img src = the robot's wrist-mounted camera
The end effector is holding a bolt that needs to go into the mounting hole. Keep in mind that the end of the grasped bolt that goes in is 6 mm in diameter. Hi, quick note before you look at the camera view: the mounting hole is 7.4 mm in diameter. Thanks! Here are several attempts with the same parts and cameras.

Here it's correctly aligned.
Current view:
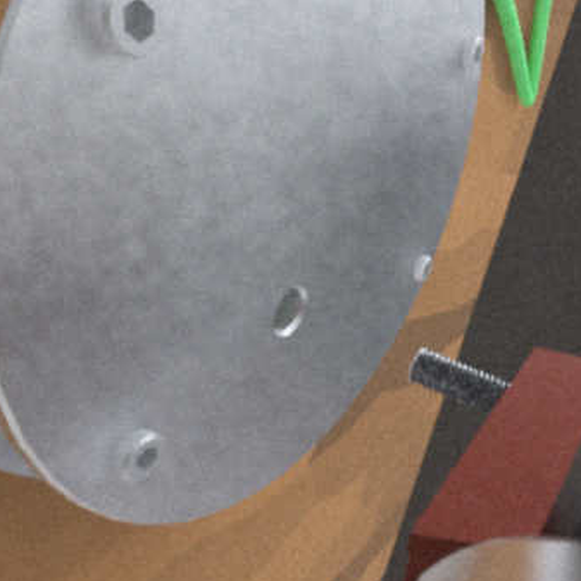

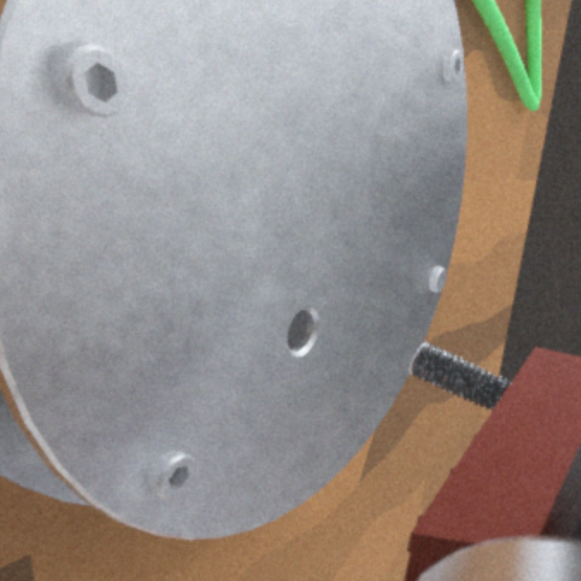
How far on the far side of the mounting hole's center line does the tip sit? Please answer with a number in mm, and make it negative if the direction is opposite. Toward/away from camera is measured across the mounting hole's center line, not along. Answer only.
-5
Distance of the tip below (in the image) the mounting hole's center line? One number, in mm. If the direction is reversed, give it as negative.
-1
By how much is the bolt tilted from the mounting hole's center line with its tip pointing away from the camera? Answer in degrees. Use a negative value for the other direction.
-8
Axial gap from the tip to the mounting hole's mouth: 23 mm

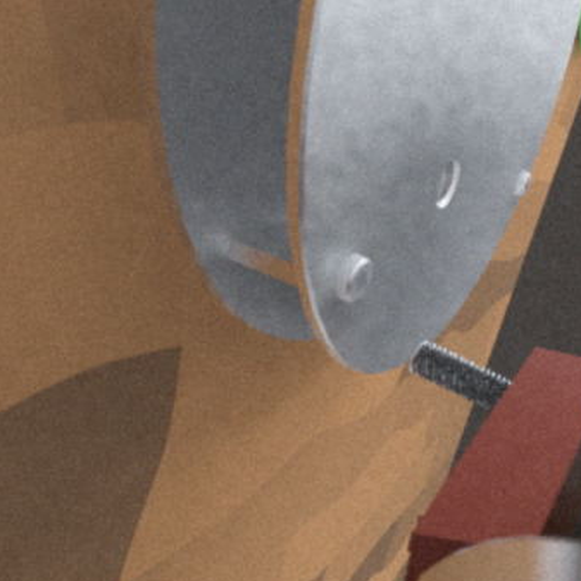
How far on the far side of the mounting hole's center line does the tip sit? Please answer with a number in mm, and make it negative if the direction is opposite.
-10
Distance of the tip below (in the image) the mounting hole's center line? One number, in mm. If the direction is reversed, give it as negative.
28
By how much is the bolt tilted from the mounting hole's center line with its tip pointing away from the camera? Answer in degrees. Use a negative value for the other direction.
1
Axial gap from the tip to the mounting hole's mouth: 9 mm

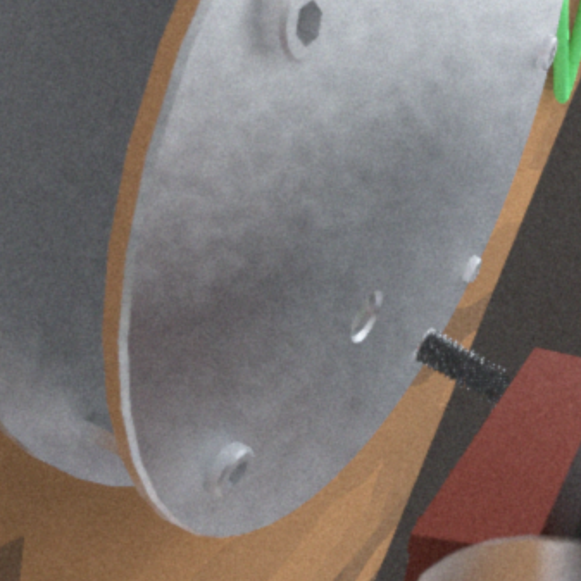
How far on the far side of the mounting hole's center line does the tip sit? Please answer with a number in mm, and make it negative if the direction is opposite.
0
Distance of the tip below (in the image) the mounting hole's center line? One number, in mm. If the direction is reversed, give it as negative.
0
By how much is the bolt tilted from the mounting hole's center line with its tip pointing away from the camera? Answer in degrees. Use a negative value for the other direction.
-4
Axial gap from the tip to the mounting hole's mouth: 10 mm

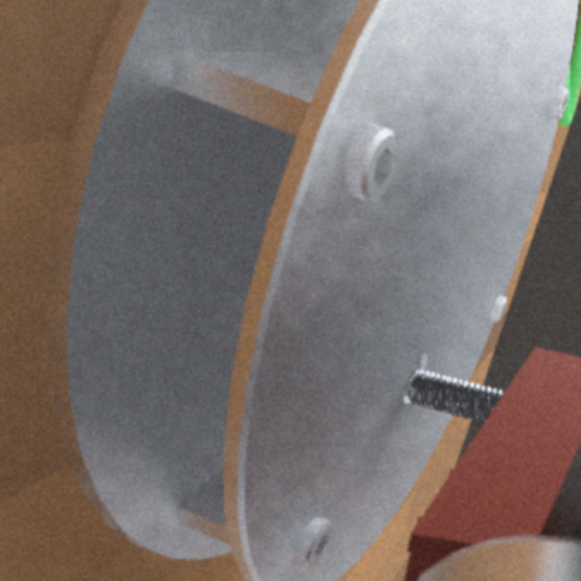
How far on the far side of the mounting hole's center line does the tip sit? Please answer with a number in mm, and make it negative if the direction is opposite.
-1
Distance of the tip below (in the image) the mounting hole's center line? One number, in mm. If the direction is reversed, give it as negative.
1
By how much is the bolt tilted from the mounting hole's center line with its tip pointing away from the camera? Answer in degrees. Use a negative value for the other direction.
6
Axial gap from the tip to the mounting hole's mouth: 1 mm

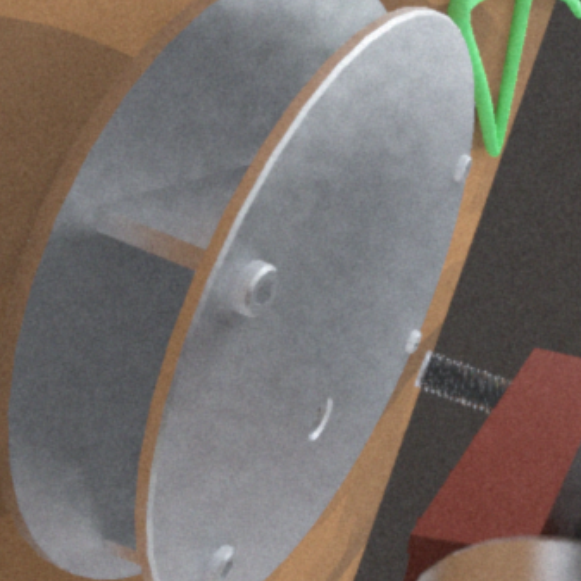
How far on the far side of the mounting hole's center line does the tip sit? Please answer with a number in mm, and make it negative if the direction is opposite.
-30
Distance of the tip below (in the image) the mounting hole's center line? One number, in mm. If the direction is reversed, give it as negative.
-14
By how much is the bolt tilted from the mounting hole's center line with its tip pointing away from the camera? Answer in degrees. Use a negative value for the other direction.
-13
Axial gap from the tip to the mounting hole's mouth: 18 mm
